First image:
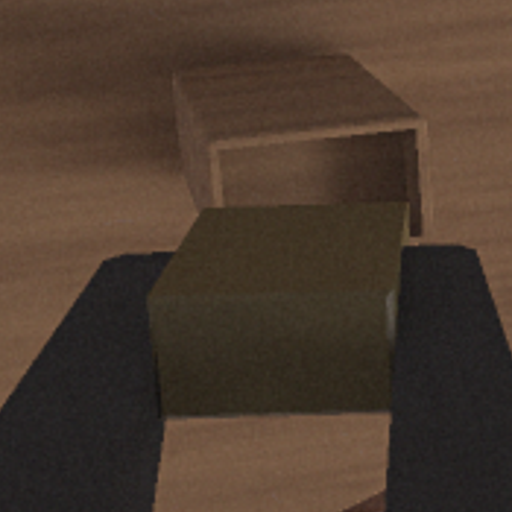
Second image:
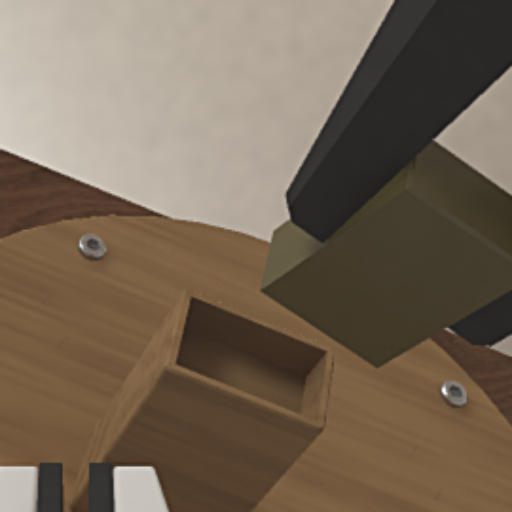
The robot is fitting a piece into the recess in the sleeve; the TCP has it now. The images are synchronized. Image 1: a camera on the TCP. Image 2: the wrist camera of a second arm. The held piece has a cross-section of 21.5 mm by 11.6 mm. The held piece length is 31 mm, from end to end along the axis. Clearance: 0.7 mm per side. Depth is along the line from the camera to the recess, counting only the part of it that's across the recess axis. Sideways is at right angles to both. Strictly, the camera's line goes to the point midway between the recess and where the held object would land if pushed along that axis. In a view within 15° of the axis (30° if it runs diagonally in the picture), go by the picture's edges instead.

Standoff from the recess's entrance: 14.9 mm
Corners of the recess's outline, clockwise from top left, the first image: (217, 149), (416, 128), (423, 235), (229, 260)
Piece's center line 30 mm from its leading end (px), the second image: (468, 204)
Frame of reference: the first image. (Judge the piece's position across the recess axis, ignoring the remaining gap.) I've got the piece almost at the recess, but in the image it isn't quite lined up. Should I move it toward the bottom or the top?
top
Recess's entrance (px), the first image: (323, 193)
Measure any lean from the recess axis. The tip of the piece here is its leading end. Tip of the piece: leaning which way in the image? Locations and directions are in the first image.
Right
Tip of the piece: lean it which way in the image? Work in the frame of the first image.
Left
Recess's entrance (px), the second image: (253, 357)
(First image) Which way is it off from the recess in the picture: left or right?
Left
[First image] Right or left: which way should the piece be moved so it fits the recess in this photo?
right
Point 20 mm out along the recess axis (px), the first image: (355, 238)
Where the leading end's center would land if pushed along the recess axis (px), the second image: (281, 353)
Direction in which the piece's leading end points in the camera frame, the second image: [-0.52, 0.52, 0.67]
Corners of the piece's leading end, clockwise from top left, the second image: (273, 237), (380, 309), (372, 365), (261, 291)
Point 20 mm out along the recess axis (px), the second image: (308, 285)
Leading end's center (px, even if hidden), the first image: (309, 256)
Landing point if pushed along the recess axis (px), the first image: (289, 221)
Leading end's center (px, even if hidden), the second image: (322, 300)
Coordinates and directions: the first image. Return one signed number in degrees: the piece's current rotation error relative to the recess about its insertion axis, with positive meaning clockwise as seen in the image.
2
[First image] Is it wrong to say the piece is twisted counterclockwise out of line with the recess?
Yes
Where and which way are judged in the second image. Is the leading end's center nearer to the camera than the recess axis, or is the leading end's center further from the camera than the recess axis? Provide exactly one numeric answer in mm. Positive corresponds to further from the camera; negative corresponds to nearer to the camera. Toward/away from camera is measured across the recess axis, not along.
+4.1
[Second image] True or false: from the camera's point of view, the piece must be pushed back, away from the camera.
False
